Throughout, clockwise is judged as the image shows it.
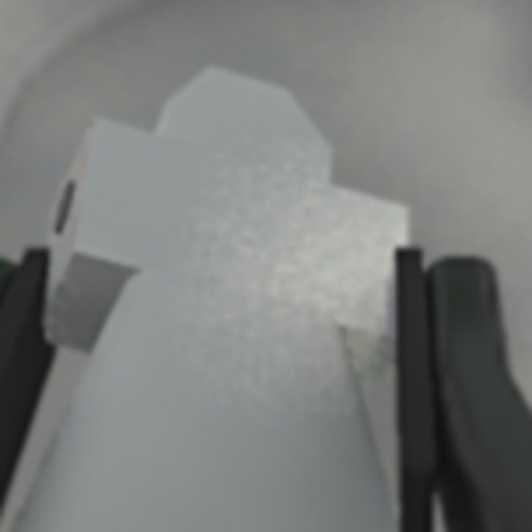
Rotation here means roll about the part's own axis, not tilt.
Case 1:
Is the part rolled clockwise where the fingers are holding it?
yes

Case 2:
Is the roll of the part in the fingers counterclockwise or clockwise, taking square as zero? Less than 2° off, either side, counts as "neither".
clockwise

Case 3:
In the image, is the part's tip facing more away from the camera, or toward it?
away
